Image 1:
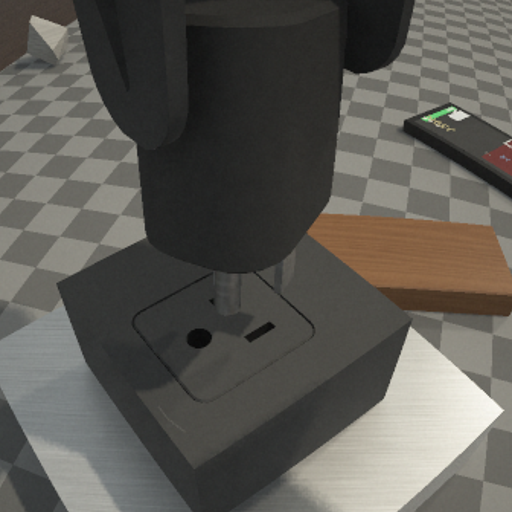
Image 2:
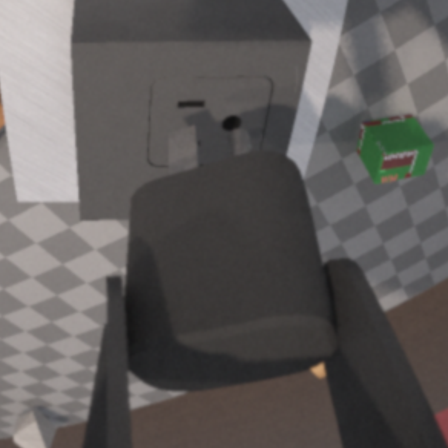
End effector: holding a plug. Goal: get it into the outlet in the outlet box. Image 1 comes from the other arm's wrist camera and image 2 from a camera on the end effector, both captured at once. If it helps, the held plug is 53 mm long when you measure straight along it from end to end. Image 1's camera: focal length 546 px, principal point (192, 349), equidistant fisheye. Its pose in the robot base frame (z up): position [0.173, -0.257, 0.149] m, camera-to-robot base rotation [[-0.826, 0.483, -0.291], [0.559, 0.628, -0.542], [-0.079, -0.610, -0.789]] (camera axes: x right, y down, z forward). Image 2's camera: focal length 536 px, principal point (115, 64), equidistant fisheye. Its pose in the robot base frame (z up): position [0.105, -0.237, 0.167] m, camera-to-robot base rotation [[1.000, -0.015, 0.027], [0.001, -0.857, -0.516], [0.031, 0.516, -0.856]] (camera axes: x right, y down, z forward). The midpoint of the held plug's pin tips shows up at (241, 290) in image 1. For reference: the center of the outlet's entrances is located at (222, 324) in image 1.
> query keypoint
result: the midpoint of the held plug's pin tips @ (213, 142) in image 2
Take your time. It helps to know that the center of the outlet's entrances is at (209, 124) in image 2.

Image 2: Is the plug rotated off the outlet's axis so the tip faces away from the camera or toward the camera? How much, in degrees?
toward, 3°
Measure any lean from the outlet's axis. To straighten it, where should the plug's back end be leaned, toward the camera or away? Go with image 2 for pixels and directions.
It should be leaned toward the camera.
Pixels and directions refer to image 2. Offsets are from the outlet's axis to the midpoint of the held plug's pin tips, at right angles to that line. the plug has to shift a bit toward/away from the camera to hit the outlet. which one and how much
away, 5 mm
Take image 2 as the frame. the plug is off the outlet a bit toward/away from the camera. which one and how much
toward, 5 mm
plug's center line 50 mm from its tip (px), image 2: (228, 346)
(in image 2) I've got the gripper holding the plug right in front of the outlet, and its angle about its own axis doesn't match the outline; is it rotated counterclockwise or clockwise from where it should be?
It's rotated 26° counterclockwise from where it should be.
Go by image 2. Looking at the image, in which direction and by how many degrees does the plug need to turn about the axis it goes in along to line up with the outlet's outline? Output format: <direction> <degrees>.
clockwise 26
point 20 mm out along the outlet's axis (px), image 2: (224, 178)
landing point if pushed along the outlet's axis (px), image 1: (242, 334)
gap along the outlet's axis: 1.3 cm
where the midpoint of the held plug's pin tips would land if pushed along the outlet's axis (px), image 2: (204, 109)
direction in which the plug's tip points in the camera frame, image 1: [0.04, 0.70, 0.71]
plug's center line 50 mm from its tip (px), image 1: (245, 17)
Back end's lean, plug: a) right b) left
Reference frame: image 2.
b
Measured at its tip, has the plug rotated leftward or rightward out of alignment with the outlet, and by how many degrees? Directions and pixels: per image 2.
Rightward, 7°
